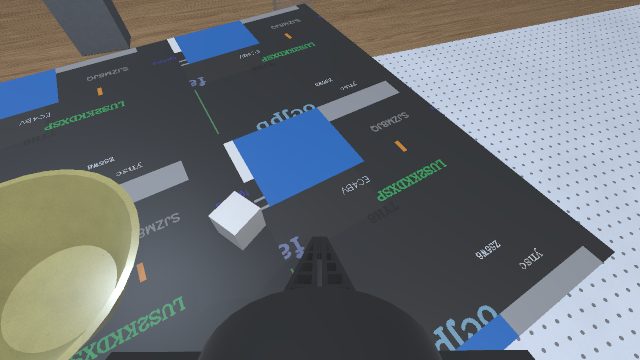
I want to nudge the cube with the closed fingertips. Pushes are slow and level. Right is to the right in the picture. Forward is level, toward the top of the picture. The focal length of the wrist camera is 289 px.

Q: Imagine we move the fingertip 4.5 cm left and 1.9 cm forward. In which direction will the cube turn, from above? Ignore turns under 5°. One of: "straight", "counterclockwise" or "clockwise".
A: counterclockwise

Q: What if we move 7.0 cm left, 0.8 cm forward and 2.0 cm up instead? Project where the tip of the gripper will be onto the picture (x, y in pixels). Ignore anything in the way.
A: (189, 209)

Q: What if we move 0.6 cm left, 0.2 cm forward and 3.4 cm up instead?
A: (306, 205)
